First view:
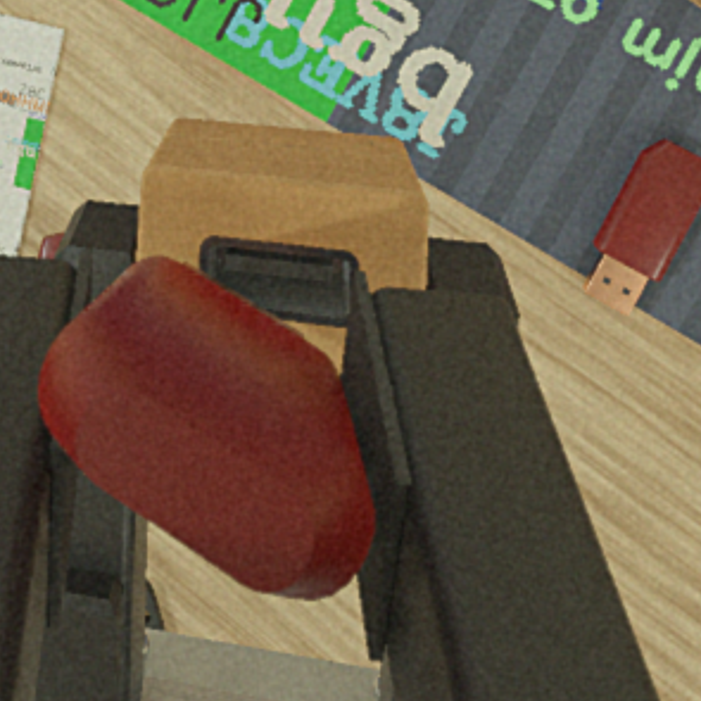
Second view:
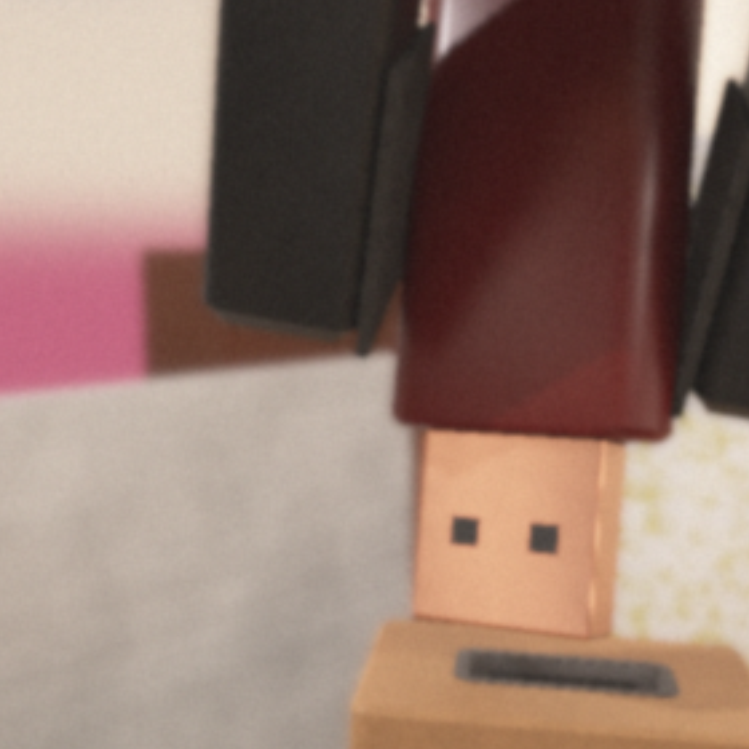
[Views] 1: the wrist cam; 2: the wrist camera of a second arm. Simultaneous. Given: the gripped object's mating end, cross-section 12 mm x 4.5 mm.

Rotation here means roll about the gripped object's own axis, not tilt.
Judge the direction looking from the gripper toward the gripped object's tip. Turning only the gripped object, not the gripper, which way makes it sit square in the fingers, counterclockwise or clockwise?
counterclockwise
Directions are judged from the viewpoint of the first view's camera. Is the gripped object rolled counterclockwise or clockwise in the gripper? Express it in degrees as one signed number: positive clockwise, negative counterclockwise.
25
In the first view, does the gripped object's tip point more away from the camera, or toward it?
away
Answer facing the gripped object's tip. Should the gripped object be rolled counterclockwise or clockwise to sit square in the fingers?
clockwise
